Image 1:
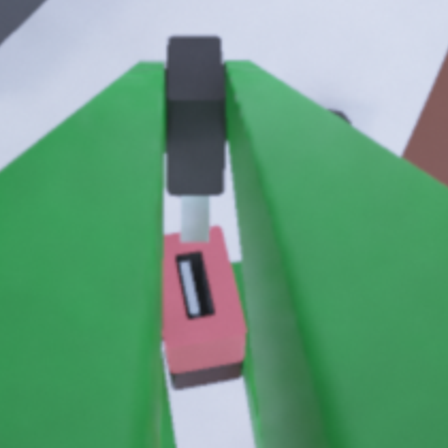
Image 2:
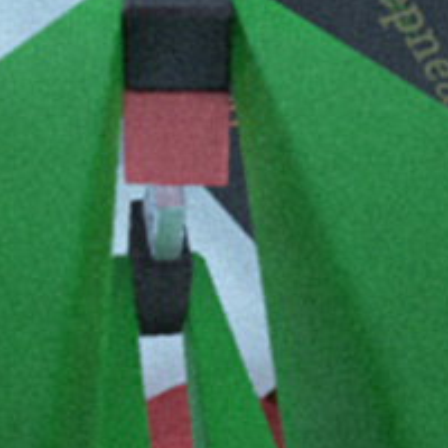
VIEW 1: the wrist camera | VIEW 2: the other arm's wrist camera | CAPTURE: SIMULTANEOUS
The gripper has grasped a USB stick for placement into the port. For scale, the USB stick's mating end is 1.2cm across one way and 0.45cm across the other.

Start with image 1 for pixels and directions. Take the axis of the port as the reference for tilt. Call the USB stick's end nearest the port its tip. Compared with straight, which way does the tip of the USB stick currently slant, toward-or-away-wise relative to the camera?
Toward the camera

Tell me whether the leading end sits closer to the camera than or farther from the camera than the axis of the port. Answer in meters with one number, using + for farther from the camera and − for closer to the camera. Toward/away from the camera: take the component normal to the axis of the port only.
0.0078

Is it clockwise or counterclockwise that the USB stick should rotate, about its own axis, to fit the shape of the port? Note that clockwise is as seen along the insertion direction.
counterclockwise

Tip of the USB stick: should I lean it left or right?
Right.

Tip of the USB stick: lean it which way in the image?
Right
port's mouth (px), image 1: (194, 284)
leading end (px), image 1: (194, 215)
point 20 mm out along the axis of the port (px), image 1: (192, 228)
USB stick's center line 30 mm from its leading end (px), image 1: (195, 66)
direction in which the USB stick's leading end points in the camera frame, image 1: [0.01, 0.80, 0.60]
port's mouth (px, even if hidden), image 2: (176, 146)
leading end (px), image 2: (166, 178)
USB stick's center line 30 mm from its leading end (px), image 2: (154, 300)
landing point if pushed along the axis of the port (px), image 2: (166, 121)
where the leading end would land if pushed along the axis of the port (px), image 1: (195, 243)
